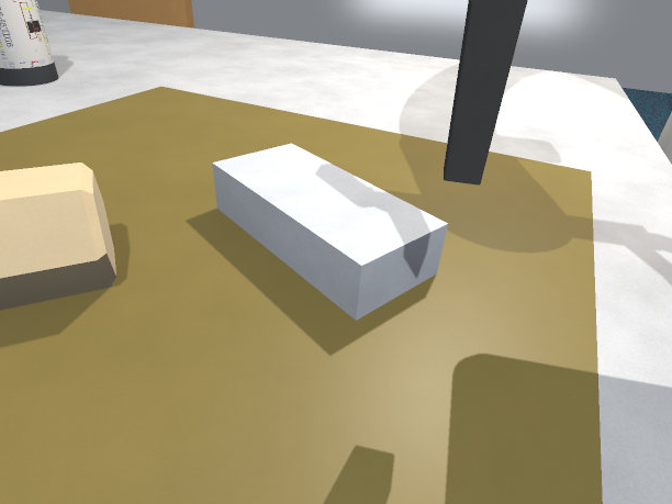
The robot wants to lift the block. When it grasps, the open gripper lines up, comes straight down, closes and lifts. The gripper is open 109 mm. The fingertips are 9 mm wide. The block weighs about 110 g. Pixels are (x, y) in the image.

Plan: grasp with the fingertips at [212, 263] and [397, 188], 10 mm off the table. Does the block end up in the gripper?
Yes
